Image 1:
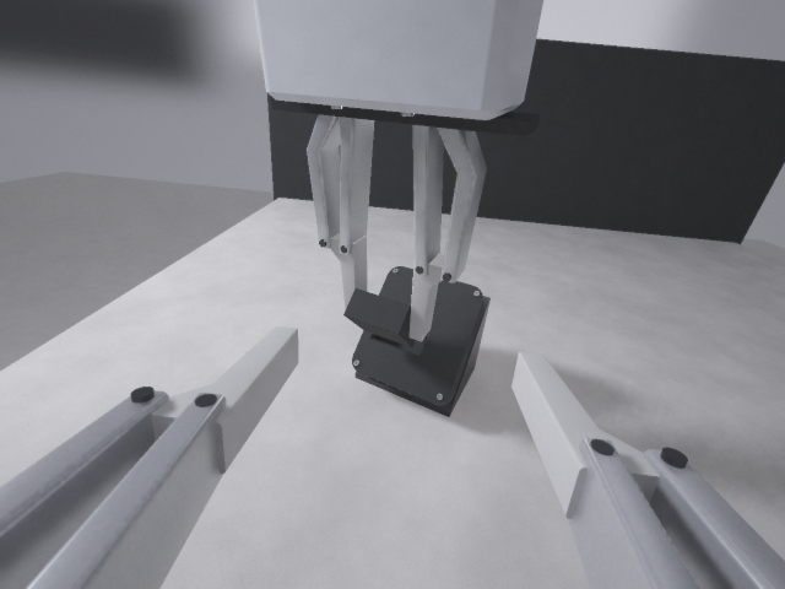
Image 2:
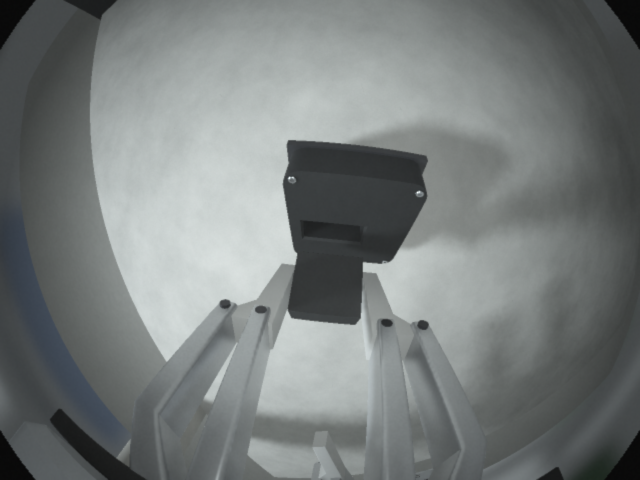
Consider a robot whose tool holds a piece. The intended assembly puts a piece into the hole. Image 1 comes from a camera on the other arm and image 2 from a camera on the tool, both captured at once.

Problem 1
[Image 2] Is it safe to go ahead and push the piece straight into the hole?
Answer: Yes. It's lined up and straight, so guide it straight in.
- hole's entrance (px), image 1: [400, 333]
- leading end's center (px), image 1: [392, 326]
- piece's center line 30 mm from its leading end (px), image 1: [378, 312]
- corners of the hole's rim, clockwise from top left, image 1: [382, 314], [429, 330], [419, 355], [372, 337]
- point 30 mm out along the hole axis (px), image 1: [388, 322]
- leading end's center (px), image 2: [329, 261]
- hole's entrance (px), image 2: [332, 233]
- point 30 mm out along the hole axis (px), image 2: [328, 276]
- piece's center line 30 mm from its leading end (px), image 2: [324, 310]
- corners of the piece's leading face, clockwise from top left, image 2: [297, 250], [363, 257], [358, 270], [299, 264]
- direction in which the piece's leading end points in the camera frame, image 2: [0.11, -0.84, 0.53]
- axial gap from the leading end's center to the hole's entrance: 20.2 mm
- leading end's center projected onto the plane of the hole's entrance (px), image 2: [332, 233]
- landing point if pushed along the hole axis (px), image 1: [400, 333]
